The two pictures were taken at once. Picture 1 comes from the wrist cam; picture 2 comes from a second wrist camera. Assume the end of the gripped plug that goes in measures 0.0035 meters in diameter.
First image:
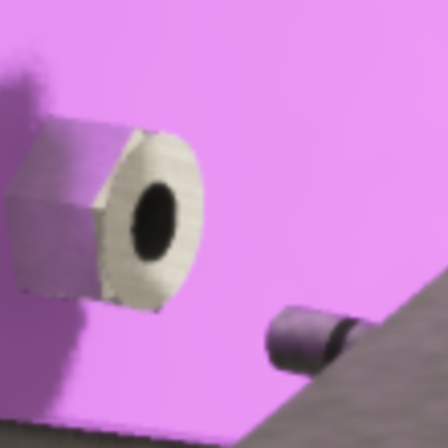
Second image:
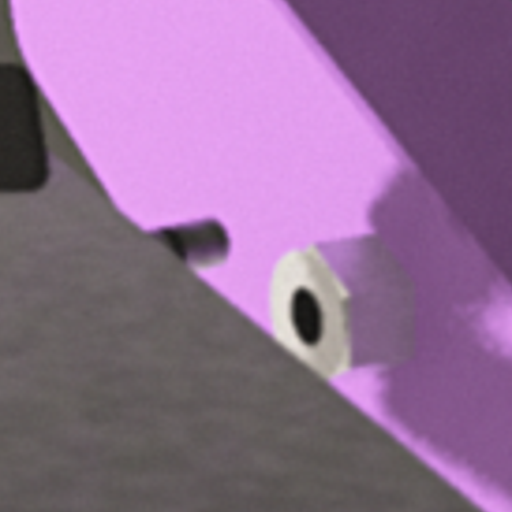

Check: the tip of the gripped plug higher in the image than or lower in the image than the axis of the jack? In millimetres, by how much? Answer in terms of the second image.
Higher, 6 mm

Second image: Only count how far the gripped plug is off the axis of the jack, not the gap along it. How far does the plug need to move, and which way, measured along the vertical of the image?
6 mm toward the bottom

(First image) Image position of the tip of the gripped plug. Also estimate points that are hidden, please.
(279, 336)

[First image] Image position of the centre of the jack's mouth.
(154, 222)

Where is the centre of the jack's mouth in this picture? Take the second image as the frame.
(306, 316)

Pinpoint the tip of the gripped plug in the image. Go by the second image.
(220, 240)

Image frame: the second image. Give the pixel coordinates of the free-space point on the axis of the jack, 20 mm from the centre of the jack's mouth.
(47, 363)

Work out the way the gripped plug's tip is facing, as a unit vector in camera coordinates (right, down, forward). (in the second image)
[0.86, -0.15, 0.49]

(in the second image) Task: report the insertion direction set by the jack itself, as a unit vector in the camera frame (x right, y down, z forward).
[0.91, -0.12, 0.39]

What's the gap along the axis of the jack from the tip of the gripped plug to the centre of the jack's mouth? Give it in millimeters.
6 mm

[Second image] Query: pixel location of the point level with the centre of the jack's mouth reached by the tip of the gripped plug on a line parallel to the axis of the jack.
(296, 227)

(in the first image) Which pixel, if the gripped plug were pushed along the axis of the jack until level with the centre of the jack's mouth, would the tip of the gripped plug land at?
(179, 319)

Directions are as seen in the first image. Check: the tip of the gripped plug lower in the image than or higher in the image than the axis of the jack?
Lower

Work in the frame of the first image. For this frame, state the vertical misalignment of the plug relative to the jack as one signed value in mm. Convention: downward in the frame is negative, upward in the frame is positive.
-5 mm
